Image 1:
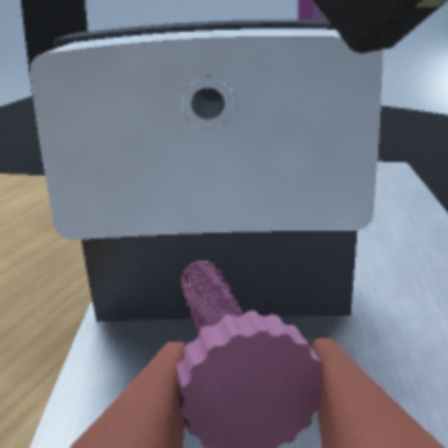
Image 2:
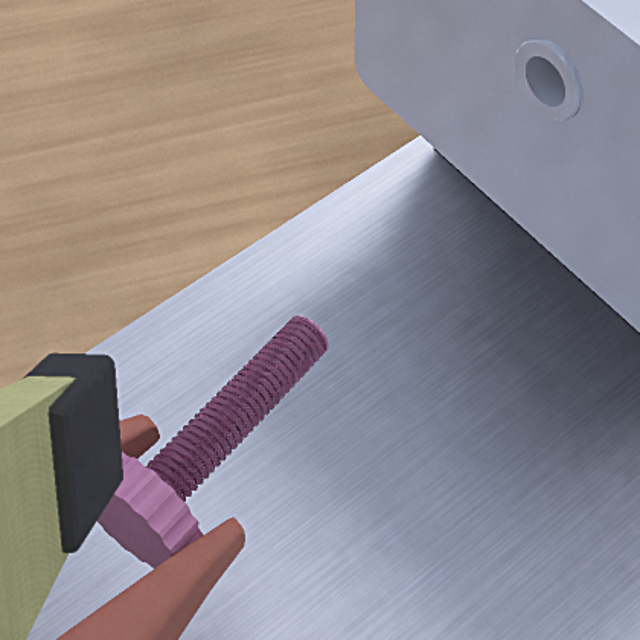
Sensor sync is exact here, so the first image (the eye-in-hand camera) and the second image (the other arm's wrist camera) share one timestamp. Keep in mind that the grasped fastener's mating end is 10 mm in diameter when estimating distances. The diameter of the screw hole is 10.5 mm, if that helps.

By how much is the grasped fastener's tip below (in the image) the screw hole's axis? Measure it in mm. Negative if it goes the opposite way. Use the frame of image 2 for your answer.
14

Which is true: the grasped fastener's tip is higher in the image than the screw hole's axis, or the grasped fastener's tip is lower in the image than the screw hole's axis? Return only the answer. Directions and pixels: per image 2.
lower

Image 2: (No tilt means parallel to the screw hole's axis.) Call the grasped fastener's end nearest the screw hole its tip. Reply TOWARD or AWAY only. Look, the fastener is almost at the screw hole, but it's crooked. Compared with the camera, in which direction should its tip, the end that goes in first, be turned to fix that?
TOWARD

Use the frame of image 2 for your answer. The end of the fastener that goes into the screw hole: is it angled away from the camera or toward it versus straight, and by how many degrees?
Away from the camera, 11.8°

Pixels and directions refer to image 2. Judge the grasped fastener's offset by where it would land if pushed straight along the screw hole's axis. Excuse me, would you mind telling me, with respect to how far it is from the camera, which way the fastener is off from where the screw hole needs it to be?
Too far from the camera

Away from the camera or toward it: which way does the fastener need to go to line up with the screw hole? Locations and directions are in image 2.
toward

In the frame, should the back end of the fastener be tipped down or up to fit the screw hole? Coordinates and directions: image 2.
up

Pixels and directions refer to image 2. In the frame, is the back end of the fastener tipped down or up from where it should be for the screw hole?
down
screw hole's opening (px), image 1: (207, 103)
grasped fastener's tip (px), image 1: (200, 279)
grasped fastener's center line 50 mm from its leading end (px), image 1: (249, 386)
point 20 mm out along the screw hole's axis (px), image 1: (204, 116)
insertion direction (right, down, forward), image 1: [0.00, -0.59, 0.81]
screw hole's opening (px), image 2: (545, 81)
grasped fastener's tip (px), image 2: (310, 333)
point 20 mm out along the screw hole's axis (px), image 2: (469, 133)
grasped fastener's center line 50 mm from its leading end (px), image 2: (139, 510)
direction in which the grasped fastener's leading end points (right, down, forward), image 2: [0.58, -0.65, 0.48]
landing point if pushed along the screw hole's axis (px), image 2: (518, 183)
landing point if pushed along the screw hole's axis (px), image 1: (211, 195)

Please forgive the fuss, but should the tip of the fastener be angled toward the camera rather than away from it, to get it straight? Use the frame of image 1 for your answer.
Yes
